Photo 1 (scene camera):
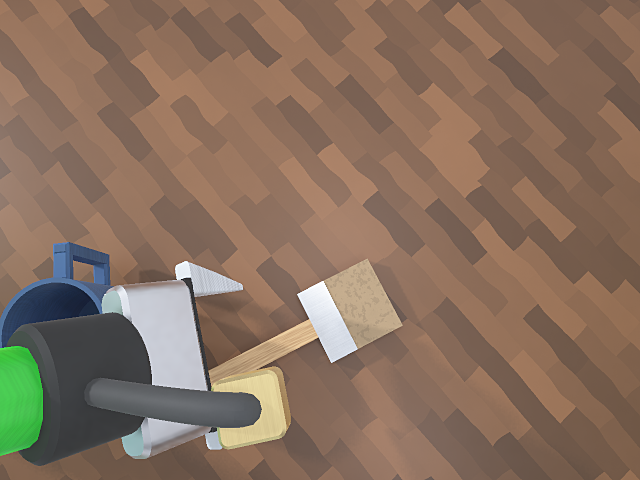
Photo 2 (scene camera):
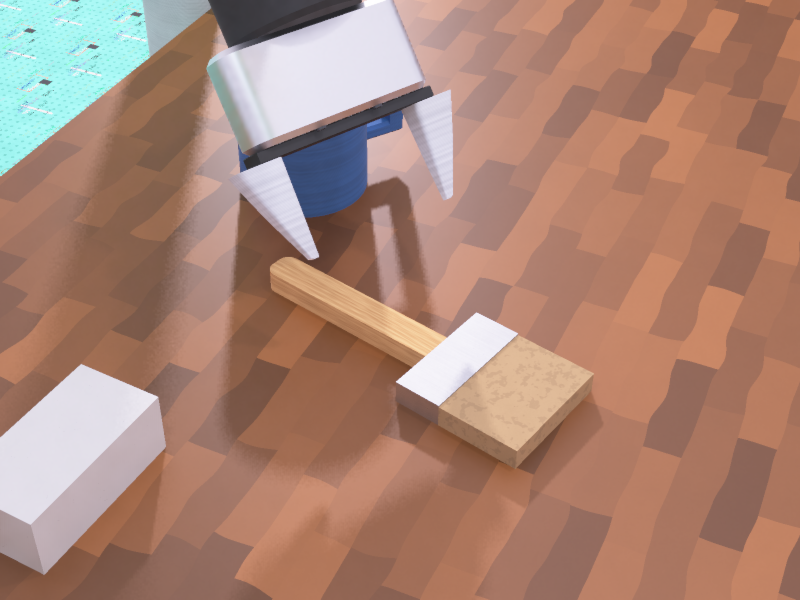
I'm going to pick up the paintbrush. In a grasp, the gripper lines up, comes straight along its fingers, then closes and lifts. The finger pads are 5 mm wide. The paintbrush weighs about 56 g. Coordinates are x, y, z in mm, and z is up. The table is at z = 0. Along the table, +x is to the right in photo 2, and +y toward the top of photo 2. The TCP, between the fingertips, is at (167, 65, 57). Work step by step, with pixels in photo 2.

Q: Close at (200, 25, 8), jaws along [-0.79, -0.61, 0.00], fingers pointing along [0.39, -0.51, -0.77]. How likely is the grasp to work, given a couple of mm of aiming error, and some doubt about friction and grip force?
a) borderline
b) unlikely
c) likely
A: Open fingertips: (385, 386) and (508, 322)
Their height above the table: 8 mm
Way in: clear.
The fingers overlap it by 8 mm from their tips.
Width at the pads: 45 mm
Once gripped, the pads press on it about 20° from head-on.
Weight: about 56 g
Center of mass: (445, 360)
The pads can hold that.
Answer: c
